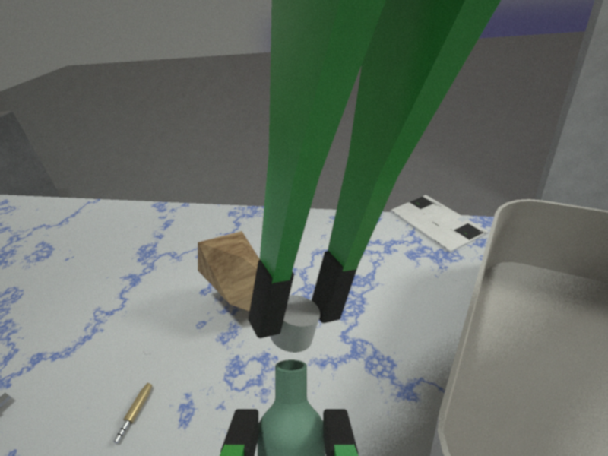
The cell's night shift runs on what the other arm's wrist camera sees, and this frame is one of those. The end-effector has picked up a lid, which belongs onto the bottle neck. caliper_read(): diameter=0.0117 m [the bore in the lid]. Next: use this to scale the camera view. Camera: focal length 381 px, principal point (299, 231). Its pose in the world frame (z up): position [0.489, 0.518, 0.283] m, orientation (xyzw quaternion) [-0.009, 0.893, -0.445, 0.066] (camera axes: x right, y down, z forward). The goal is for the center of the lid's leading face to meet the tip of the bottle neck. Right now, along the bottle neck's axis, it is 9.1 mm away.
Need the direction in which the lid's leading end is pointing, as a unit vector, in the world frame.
[0.29, 0.14, -0.95]

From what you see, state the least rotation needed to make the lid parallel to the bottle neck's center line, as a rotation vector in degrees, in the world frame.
[26, 12, 10]

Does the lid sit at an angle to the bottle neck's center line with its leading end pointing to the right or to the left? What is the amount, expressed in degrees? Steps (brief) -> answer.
Leading end at (291, 336)
10 mm back along its center line: (296, 313)
If it were straight, that would be at (291, 306)
The difference has a component of 5.6 px to the right
At about 3.04 px/mm, that's 5.6 / 3.04 = 1.8 mm
Its back end leans asin(1.8 / 10) = 10° that way, so its leading end points to the left
Answer: left, 10°

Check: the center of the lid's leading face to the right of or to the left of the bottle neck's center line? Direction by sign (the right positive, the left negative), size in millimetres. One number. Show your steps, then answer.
Leading end at (291, 336), bottle neck at (291, 365)
Gap along the axis ≈ 9.1 mm
Pushed straight on, it lands at (291, 363)
Its miss has a component of 0.0 px to the left
Scale that way ≈ 2.99 px/mm
Offset = 0.0 / 2.99 = 0.0 mm
Answer: 0.0

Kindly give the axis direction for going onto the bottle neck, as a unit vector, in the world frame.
[0.05, 0.58, -0.82]

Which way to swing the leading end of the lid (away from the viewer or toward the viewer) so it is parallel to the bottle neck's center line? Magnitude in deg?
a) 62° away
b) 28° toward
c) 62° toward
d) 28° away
b

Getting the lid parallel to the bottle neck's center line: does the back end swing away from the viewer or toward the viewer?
away

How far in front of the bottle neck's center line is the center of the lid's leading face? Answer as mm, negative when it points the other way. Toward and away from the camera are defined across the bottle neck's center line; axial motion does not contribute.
-1.9

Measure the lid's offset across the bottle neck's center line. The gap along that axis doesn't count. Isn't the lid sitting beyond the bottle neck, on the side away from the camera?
Yes

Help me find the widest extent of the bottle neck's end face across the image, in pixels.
32 px

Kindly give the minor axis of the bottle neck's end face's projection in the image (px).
12 px

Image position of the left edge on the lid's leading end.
(269, 333)

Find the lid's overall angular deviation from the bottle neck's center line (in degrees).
30°
